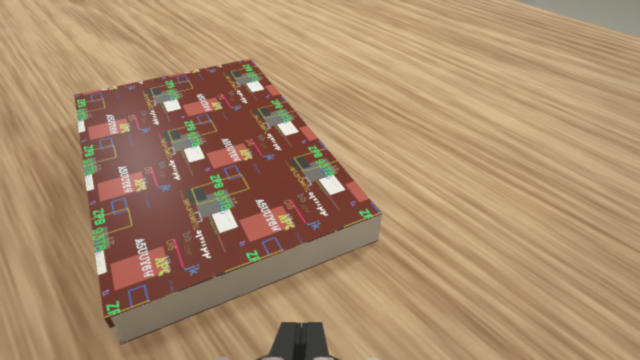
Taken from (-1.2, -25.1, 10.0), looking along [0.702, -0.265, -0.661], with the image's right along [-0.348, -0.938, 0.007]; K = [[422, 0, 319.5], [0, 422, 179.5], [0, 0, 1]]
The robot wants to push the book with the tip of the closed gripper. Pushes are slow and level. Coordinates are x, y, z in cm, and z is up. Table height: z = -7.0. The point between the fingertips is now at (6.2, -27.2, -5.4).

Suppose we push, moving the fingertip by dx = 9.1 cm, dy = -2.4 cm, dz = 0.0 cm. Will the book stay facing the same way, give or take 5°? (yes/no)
no

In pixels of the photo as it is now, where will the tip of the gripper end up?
(290, 185)

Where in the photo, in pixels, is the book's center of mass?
(205, 157)

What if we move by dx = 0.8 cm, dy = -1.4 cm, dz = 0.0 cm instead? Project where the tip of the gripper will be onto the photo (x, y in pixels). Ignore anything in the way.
(327, 321)
